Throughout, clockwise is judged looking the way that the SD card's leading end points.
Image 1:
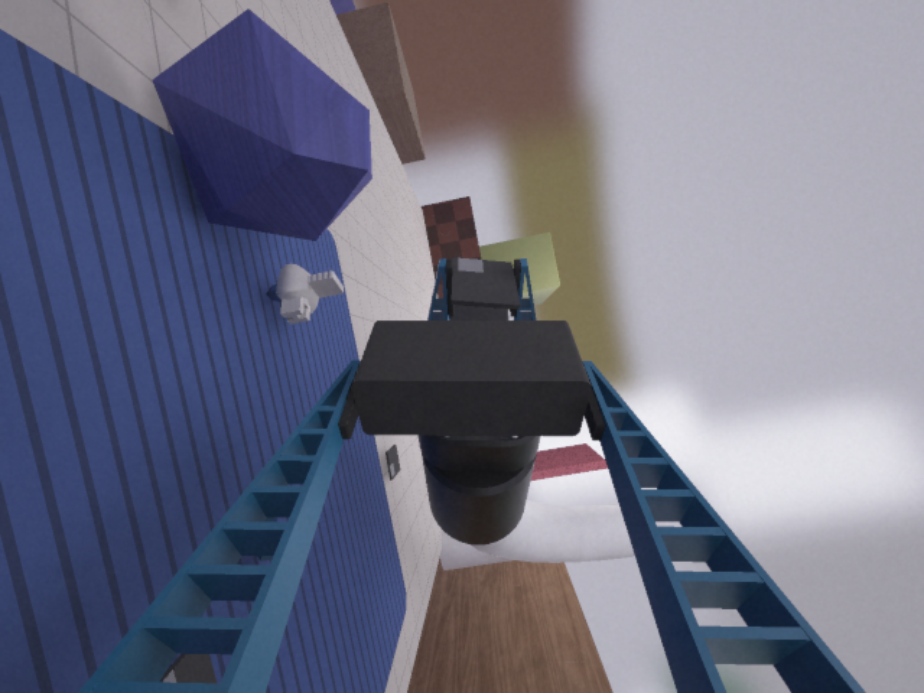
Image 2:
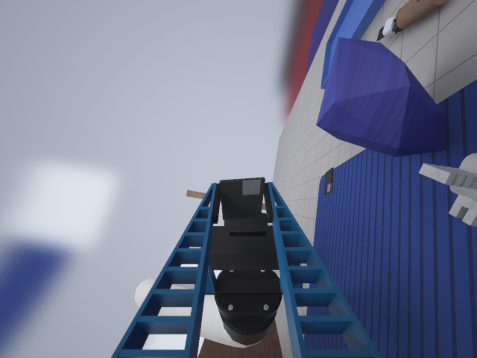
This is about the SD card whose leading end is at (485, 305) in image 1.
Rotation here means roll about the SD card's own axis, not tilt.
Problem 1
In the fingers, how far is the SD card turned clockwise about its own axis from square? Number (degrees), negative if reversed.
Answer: -6
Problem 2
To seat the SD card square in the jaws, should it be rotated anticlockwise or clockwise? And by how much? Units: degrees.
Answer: 6° clockwise
